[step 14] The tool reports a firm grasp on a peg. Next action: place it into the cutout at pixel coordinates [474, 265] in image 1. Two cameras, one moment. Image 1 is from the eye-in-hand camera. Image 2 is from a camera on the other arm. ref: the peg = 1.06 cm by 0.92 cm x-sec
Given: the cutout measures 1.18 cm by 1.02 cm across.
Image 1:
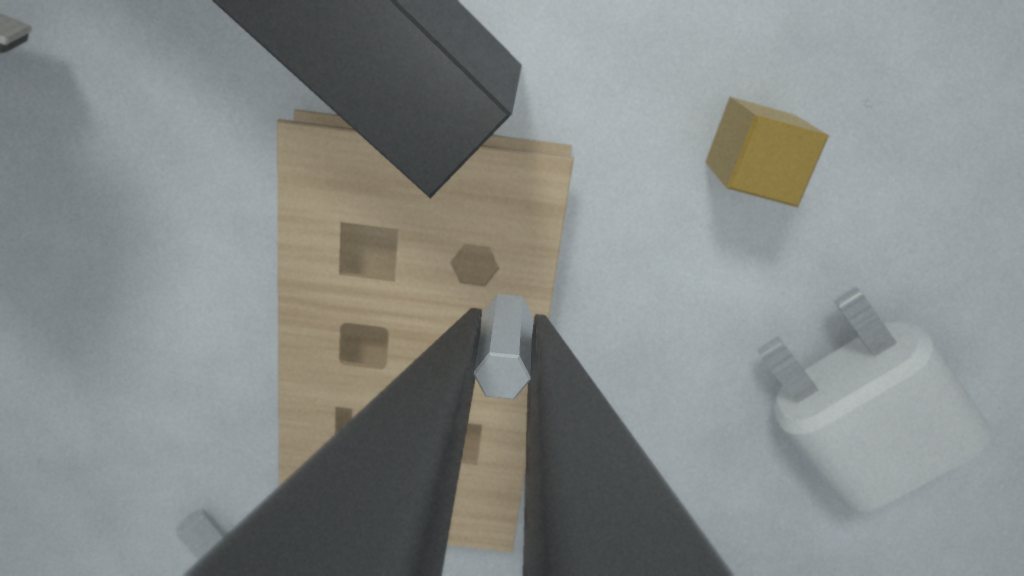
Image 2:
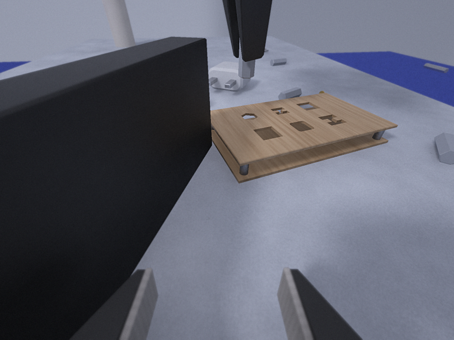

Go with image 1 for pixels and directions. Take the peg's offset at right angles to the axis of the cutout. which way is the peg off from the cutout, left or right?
right

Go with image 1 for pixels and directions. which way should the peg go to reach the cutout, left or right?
left
